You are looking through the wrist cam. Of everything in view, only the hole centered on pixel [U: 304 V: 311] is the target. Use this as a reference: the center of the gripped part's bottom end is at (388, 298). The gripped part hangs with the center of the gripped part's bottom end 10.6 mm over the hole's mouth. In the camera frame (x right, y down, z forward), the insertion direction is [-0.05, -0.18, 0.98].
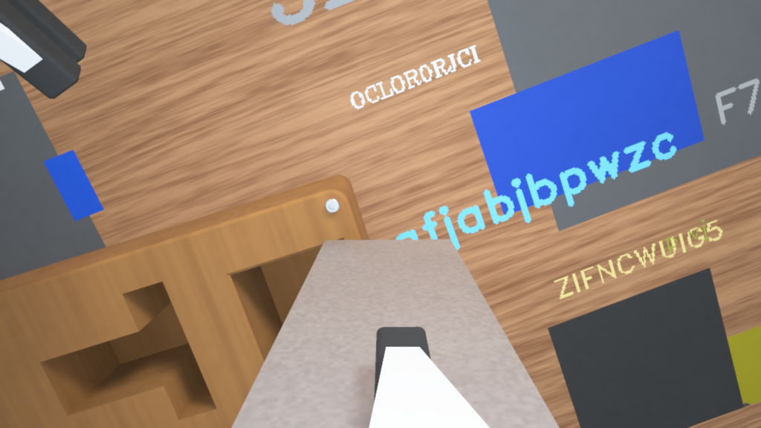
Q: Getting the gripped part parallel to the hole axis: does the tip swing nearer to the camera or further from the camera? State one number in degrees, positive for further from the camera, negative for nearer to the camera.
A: 1
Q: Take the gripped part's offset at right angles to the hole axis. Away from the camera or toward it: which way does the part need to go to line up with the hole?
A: away
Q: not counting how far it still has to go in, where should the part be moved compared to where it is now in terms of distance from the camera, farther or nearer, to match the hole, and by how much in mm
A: farther, 11.1 mm
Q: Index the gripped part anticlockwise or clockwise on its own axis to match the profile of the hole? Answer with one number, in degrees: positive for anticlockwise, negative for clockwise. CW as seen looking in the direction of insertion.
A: 17
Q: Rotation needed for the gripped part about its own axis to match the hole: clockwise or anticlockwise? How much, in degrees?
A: anticlockwise, 17 degrees
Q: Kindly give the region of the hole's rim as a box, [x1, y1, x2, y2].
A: [229, 241, 376, 378]
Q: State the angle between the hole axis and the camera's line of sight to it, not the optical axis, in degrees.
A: 24 degrees
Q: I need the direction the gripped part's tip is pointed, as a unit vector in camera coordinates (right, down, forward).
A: [0.01, -0.20, 0.98]
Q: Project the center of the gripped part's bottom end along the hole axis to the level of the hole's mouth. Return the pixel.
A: (386, 287)
